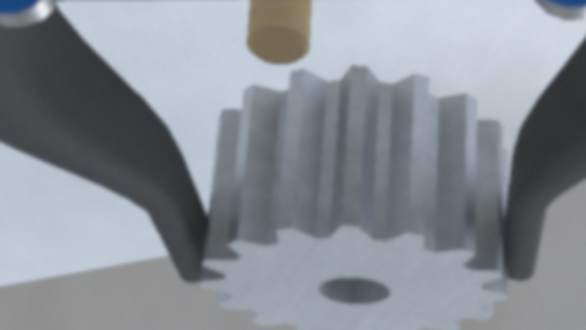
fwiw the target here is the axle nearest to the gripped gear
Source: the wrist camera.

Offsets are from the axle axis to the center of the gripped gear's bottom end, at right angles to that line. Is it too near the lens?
No

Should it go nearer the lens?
Yes

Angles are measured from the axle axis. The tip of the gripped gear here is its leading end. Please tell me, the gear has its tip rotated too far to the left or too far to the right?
Too far to the right.

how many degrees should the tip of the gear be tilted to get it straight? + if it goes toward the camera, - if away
-2°

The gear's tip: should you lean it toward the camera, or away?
away

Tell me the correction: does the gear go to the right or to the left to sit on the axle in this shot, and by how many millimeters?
To the left, 10.2 millimeters

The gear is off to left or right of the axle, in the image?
Right

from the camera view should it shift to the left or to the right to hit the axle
to the left
